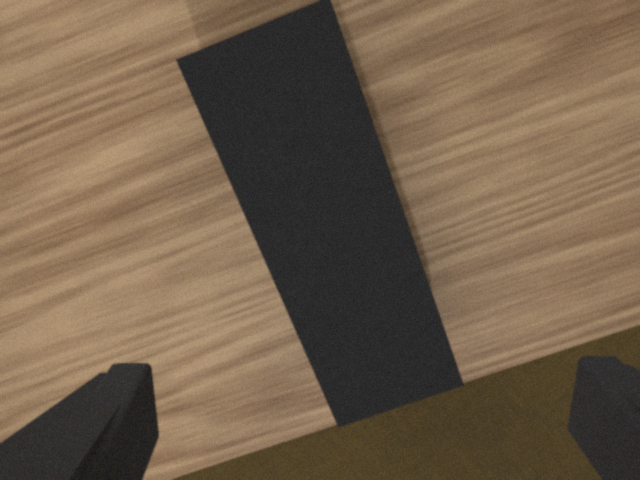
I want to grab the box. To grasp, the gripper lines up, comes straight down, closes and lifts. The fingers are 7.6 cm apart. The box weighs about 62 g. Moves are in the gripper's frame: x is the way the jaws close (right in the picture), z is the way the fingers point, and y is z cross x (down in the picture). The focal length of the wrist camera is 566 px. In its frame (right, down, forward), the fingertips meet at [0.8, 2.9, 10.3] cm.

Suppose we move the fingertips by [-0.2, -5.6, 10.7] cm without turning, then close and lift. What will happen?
A finger hits the box on the way in.
